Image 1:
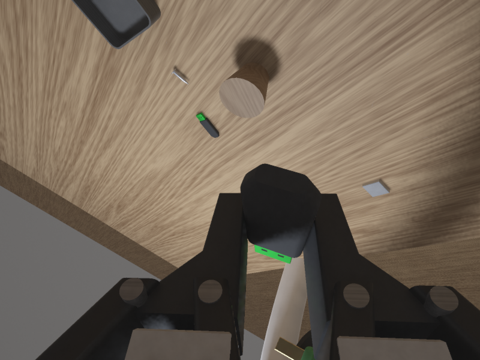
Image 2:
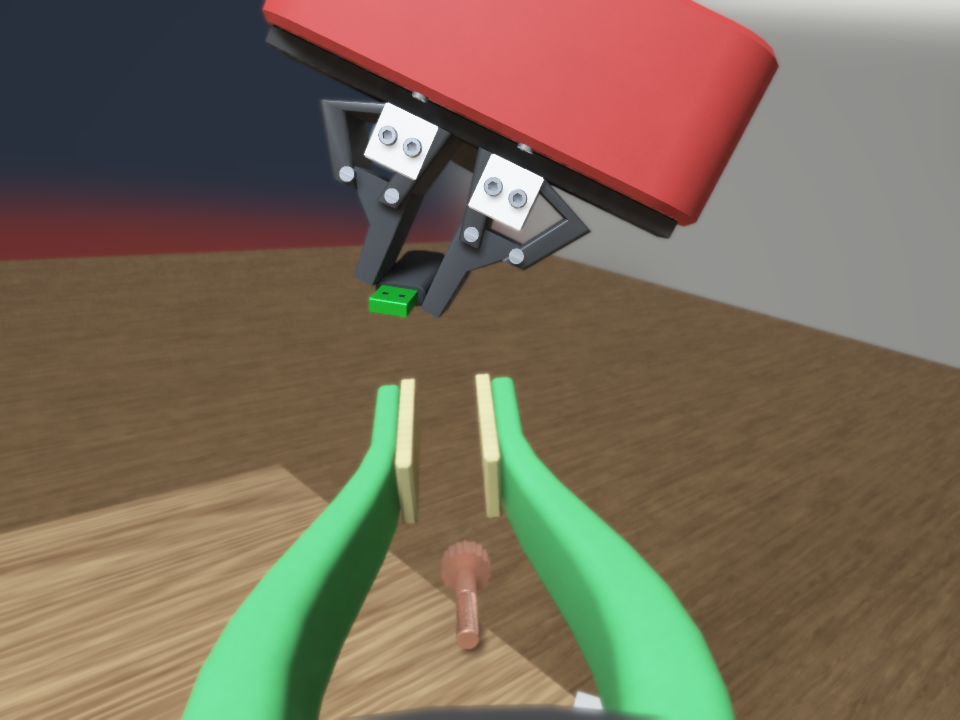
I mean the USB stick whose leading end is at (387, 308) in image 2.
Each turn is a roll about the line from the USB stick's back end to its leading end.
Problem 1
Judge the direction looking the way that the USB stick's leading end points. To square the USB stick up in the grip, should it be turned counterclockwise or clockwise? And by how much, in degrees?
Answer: Counterclockwise, 18.6°
